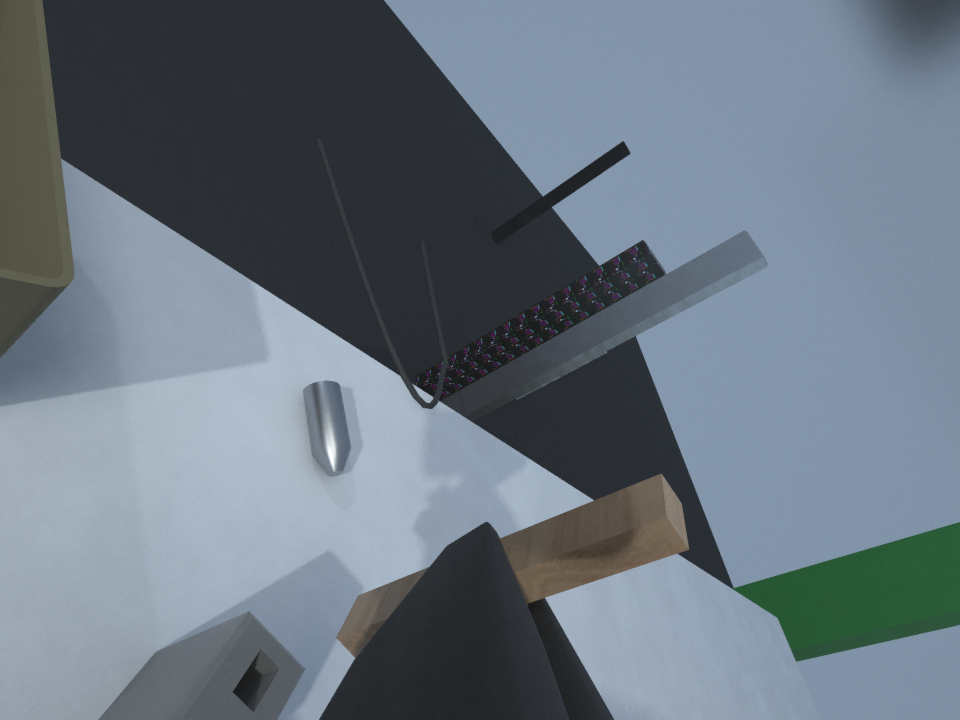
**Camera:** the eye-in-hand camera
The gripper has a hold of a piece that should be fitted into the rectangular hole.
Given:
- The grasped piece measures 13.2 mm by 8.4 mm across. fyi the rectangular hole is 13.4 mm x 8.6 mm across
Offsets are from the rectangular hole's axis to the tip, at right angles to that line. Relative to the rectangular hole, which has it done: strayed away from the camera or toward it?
away
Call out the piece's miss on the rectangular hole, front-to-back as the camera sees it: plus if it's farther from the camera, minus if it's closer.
+2.0 mm
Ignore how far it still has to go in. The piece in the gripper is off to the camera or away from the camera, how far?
Away from the camera, 2.0 mm.
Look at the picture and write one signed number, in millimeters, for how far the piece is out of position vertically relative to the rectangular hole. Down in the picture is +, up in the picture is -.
-4.0 mm
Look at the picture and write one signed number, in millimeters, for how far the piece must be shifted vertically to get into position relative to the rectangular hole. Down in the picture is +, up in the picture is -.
+4.0 mm
